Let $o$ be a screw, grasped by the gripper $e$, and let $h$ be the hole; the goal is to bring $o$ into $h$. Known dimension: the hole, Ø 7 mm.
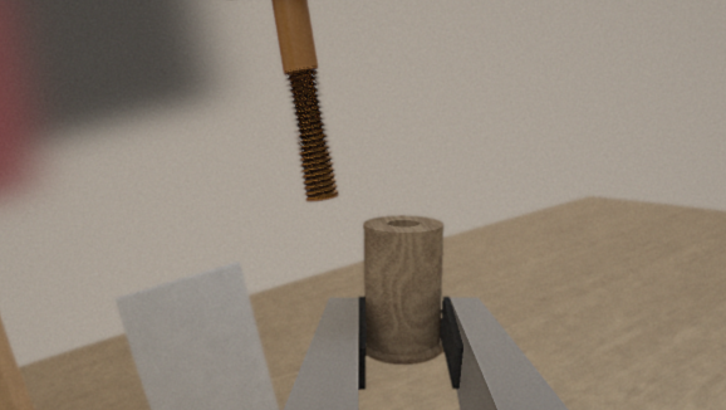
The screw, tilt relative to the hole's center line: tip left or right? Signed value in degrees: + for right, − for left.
8
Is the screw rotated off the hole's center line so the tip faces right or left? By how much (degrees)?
8° right
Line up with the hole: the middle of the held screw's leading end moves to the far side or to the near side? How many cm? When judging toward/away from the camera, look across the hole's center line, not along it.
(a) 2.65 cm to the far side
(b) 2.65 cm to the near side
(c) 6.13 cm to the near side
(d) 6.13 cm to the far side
a
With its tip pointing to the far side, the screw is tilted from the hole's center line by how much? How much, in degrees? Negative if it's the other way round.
-1
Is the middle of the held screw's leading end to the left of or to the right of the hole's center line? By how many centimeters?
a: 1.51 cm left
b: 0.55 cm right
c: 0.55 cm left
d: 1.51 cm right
a
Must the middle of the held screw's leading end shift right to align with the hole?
Yes
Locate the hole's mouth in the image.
x=403, y=223
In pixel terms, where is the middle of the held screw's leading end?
x=322, y=198
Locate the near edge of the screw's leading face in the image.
x=321, y=201
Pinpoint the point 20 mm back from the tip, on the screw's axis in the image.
x=302, y=79
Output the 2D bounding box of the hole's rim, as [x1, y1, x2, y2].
[387, 219, 419, 226]
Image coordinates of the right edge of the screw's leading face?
x=339, y=195
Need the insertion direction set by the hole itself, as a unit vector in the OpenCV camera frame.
[0.01, 0.94, 0.33]
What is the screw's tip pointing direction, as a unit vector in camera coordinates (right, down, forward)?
[0.15, 0.94, 0.32]
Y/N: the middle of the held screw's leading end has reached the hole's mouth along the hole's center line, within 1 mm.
No
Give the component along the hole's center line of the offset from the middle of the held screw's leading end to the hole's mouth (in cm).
1.02
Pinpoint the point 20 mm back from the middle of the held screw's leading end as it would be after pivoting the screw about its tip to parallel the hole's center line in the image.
x=319, y=78
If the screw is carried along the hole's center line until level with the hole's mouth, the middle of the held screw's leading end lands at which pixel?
x=324, y=257
